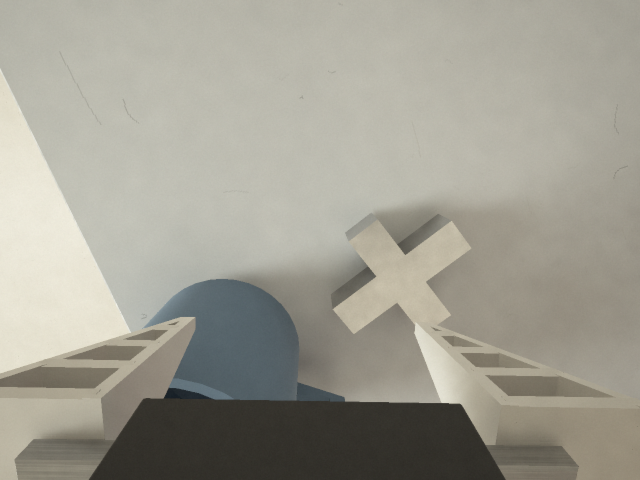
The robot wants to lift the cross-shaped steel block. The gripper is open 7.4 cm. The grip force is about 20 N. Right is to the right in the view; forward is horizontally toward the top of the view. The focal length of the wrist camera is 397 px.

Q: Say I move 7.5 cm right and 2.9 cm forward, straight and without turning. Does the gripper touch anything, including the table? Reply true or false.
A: false

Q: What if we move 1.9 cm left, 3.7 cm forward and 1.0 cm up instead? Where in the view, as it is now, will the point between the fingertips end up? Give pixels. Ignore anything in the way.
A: (238, 224)

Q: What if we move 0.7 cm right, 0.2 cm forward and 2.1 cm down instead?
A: (325, 295)

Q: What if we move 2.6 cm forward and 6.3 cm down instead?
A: (307, 217)

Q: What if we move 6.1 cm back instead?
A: (307, 477)

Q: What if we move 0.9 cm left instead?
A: (278, 325)

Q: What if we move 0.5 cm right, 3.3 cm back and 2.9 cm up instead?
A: (321, 477)

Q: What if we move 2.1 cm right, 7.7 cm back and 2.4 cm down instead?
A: (355, 462)
